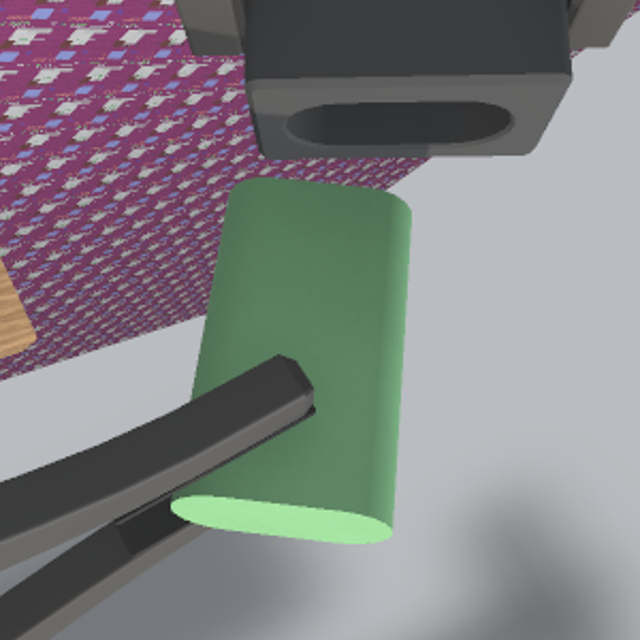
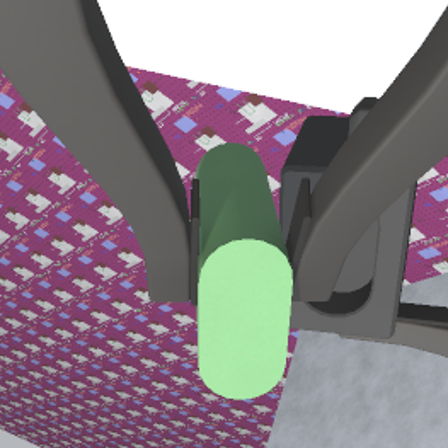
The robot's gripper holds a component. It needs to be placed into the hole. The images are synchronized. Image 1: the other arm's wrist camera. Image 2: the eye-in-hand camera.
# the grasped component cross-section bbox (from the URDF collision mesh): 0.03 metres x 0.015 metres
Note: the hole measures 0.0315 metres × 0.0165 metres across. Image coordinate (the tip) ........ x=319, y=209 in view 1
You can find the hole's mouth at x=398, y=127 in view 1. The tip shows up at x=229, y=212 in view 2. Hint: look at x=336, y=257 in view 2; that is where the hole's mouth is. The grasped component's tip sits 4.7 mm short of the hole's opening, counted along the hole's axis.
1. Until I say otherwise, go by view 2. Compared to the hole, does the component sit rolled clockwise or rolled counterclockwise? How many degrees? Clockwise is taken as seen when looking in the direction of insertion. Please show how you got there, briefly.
Across its tip, its midline runs from x=195, y=212 to x=263, y=212
Matched to the hole, that would run from x=195, y=214 to x=263, y=210
So it's rolled about 3° clockwise
=> 3° clockwise
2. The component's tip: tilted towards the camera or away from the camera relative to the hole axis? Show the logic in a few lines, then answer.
Tip at x=229, y=212
50 mm back along its center line: x=243, y=322
If it were straight, that would be at x=158, y=346
The difference has a component of 44.4 px towards the camera
At about 4.59 px/mm, that's 44.4 / 4.59 = 9.7 mm
Its back end leans asin(9.7 / 50) = 11° that way, so its tip points away from the camera
=> Away
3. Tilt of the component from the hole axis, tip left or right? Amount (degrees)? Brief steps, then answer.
Tip at x=229, y=212
50 mm back along its center line: x=243, y=322
If it were straight, that would be at x=158, y=346
The difference has a component of 71.3 px right
At about 5.87 px/mm, that's 71.3 / 5.87 = 12.1 mm
Its back end leans asin(12.1 / 50) = 14° that way, so its tip points left
=> 14° left
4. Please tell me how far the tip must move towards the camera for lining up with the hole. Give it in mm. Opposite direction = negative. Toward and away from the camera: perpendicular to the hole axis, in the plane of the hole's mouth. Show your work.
View 2: tip at x=229, y=212, hole at x=336, y=257
View 1: tip at x=319, y=209, hole at x=398, y=127
Let g be the gap along the axis, d the offset away from view 2's camera, and s the offset to the right in view 2
s ≈ -25.9 mm
In view 2 it looks -3.6 mm out along the axis: 0.51 g + 0.85 d + 0.12 s = -3.6
In view 1 it looks 12.7 mm out along the axis: 0.93 g + 0.14 d - 0.34 s = 12.7
Solving: g = 4.7 mm, d = -3.4 mm
=> -3.4
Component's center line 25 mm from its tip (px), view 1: x=302, y=348
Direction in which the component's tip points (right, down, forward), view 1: [0.11, -0.83, 0.54]
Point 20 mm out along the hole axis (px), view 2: x=322, y=306
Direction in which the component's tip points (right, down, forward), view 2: [0.01, -0.58, 0.81]
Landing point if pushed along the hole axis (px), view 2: x=234, y=202
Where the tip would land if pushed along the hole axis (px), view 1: x=319, y=182
